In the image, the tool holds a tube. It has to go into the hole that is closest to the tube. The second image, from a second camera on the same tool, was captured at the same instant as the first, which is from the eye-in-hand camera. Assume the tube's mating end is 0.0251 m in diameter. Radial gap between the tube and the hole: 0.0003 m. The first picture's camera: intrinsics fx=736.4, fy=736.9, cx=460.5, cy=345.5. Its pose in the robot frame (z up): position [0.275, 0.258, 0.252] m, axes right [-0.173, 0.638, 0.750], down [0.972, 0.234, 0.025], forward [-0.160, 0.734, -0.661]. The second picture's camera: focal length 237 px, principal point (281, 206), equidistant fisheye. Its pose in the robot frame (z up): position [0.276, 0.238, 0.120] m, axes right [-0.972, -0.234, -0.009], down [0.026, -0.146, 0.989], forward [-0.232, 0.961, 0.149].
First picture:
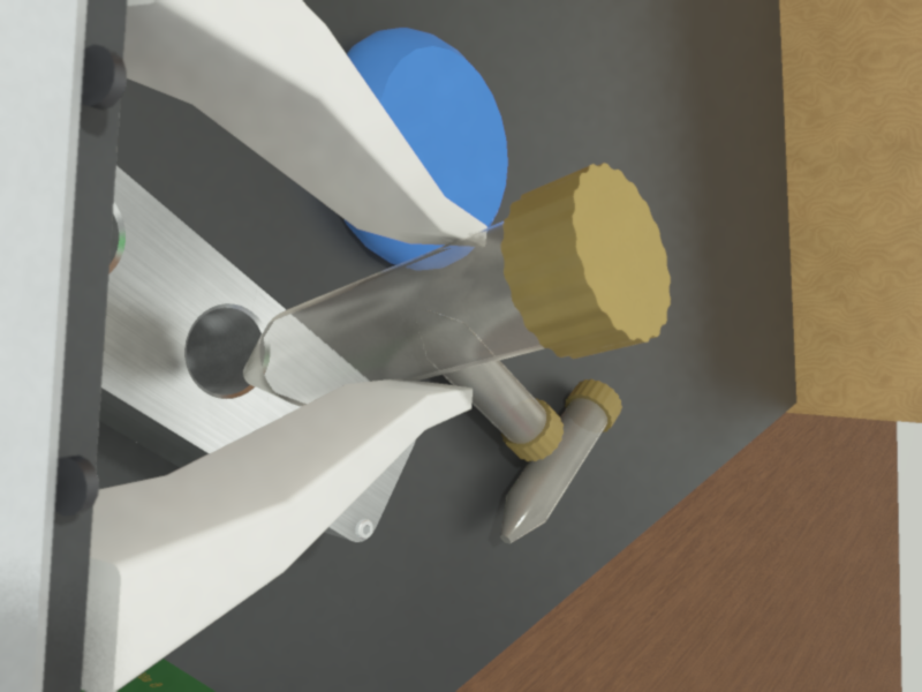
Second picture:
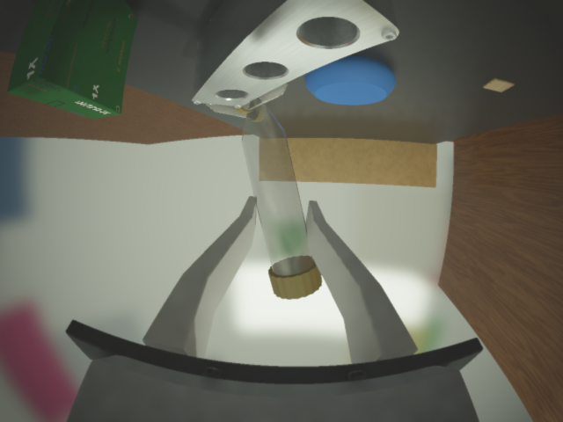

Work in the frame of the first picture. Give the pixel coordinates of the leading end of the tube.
(253, 373)

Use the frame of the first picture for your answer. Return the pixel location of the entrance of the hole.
(229, 351)

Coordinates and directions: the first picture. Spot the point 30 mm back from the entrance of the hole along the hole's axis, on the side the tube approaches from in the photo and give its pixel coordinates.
(290, 354)

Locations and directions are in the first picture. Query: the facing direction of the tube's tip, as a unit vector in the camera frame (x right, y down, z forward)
[-0.73, 0.21, 0.65]

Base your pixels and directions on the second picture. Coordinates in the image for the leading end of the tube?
(254, 99)

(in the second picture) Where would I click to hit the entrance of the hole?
(265, 71)

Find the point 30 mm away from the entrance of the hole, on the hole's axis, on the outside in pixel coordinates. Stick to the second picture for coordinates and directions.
(264, 117)

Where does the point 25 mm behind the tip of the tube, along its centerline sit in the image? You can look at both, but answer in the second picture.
(264, 140)

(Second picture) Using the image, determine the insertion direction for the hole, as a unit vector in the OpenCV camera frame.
[0.01, -0.99, -0.15]

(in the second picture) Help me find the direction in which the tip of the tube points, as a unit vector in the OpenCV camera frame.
[-0.22, -0.96, -0.14]

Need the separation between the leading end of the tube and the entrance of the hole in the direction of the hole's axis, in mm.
20.4

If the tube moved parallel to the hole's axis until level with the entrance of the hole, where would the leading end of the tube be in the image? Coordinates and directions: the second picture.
(255, 68)

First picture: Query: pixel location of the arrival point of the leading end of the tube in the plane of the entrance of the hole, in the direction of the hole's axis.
(213, 370)

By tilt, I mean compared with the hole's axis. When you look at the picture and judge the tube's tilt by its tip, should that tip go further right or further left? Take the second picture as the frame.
The tip should go further right.

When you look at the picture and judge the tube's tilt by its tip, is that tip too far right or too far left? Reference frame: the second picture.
The tip is too far left.

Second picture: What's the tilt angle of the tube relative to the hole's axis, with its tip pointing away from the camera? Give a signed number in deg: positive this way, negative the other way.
1.4

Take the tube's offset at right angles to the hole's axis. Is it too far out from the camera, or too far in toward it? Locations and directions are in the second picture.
Too far in toward the camera, 4.5 mm.

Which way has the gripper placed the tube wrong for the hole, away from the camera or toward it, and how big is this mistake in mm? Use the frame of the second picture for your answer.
Toward the camera, 4.5 mm.

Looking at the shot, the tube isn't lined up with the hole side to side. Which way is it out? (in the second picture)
Left

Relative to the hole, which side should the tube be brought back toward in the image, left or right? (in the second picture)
Right
